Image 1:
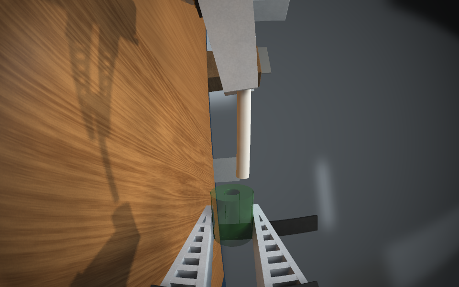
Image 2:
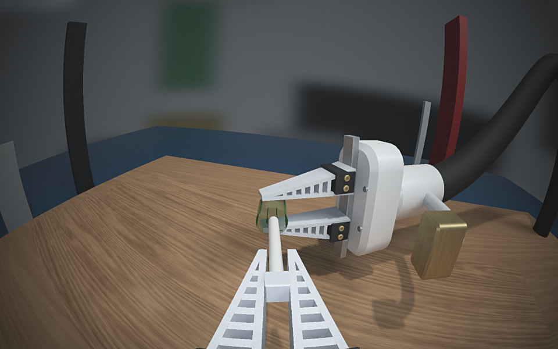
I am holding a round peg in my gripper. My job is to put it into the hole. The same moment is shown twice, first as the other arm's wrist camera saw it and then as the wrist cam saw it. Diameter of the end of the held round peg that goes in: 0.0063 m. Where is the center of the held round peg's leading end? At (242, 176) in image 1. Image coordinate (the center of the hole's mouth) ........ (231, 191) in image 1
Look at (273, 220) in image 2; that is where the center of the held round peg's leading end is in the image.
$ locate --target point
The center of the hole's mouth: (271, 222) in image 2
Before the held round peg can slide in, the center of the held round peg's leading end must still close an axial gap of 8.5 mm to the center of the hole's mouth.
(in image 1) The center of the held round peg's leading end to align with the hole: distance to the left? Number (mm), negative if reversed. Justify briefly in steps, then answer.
Tip at (242, 176), hole at (231, 191)
Gap along the axis ≈ 8.5 mm
Pushed straight in, it lands at (242, 192)
Its miss has a component of 10.8 px to the right
Scale that way ≈ 1.99 px/mm
Offset = 10.8 / 1.99 = 5.4 mm
So: 5.4
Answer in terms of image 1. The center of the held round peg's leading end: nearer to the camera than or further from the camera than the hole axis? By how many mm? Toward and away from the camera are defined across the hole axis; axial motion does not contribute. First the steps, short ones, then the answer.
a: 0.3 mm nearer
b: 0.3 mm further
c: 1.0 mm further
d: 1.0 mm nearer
Image 1: tip at (242, 176), hole at (231, 191)
Image 2: tip at (273, 220), hole at (271, 222)
Let g be the gap along the axis, d the offset away from image 1's camera, and s the offset to the right in image 1
s ≈ 5.4 mm
In image 1 it looks 7.3 mm out along the axis: 0.91 g + 0.41 d - 0.01 s = 7.3
In image 2 it looks 0.9 mm across the axis (right is positive): -1.0 d - 0.02 s = 0.9
Solving: g = 8.5 mm, d = -1.0 mm
So: d
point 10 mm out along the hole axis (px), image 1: (231, 173)
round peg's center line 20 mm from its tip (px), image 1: (243, 135)
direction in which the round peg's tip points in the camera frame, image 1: [0.00, 0.98, 0.20]
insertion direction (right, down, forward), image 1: [0.03, 0.99, 0.16]
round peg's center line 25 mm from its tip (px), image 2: (274, 241)
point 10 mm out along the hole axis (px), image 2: (271, 229)
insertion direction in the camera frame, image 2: [-0.01, -0.27, 0.96]
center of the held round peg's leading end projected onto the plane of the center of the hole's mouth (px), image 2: (273, 215)
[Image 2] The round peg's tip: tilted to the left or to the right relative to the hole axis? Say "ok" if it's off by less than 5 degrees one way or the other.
ok
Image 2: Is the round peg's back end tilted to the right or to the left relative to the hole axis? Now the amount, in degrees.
2 degrees right
